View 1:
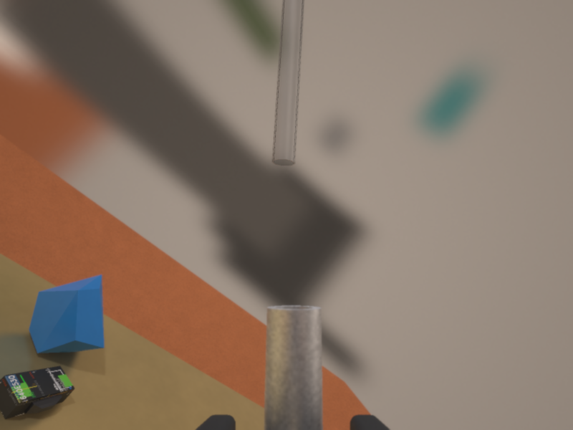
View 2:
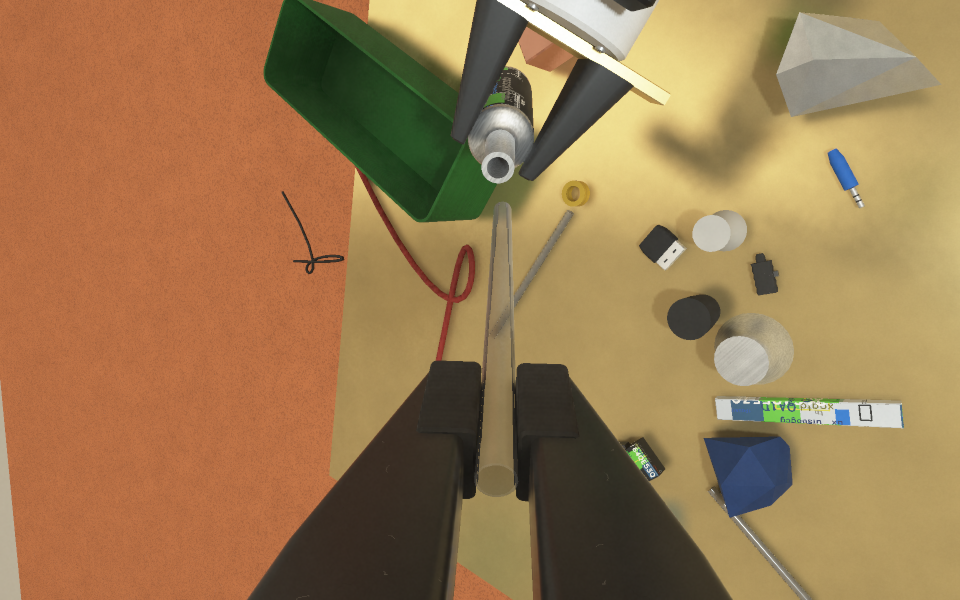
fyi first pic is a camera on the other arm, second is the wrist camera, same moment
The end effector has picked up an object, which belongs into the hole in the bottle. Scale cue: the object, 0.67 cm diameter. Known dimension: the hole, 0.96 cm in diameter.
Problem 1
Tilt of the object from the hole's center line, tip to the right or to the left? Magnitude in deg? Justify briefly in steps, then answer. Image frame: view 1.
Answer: Tip at (283, 162)
30 mm back along its center line: (289, 65)
If it were straight, that would be at (285, 74)
The difference has a component of 4.5 px to the right
At about 3.23 px/mm, that's 4.5 / 3.23 = 1.4 mm
Its back end leans asin(1.4 / 30) = 3° that way, so its tip points to the left
So: 3° left

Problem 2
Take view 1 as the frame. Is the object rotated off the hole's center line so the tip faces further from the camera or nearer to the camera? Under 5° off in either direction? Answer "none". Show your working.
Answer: If it were straight, the object would be seen about 115° from end-on
It's seen about 107° from end-on
Its back end leans 115 - 107 = 8° nearer to the camera, so its tip points further from the camera
So: further
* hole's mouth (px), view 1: (294, 307)
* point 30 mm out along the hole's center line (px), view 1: (294, 198)
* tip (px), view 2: (502, 210)
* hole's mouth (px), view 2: (497, 167)
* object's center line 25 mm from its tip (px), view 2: (502, 231)
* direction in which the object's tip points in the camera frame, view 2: [0.04, -0.43, 0.90]
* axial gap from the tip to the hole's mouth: 40.7 mm
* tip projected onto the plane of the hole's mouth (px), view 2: (505, 170)
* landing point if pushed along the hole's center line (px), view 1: (281, 307)

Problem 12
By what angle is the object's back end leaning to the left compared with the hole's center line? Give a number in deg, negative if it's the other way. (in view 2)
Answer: -1
